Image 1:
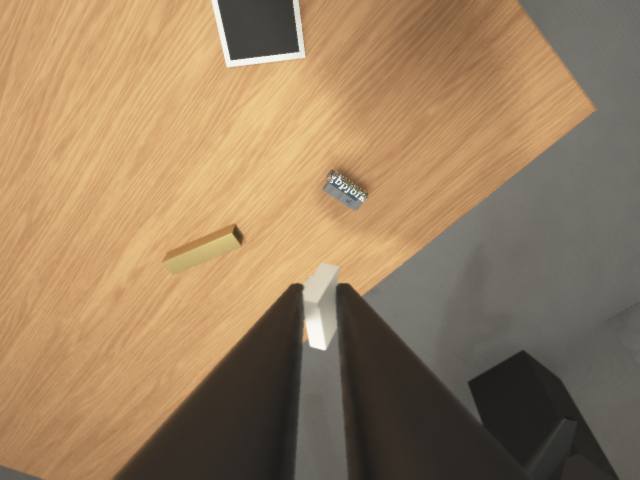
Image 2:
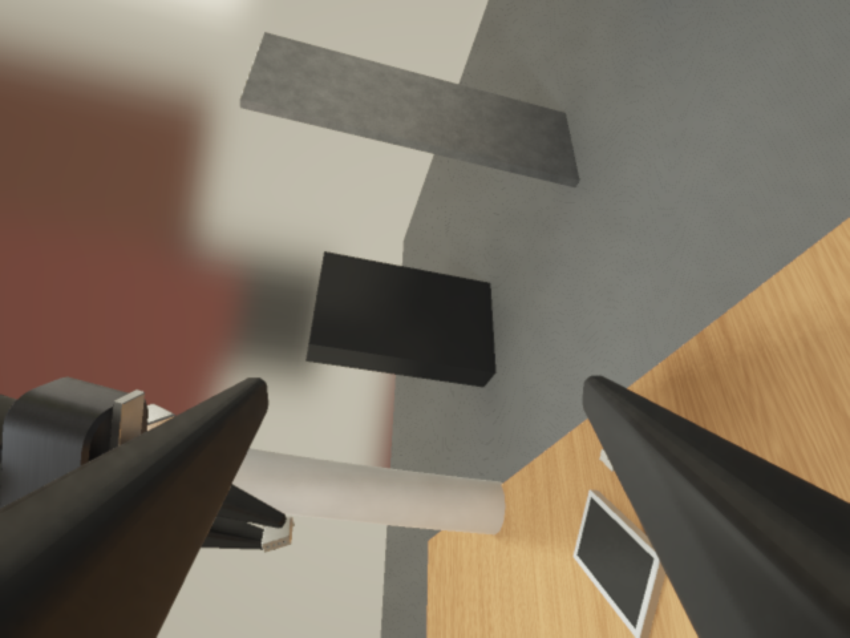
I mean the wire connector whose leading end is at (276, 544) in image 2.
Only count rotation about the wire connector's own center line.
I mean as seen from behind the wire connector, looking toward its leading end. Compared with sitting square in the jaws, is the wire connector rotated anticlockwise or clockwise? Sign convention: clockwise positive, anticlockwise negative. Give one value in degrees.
24
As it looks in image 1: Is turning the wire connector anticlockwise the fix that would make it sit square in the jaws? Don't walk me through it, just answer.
Yes
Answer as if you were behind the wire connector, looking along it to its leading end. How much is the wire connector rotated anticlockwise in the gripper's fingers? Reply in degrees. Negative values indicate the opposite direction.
-24
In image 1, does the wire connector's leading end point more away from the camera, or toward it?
Away
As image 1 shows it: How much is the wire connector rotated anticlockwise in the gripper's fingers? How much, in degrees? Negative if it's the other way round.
-24
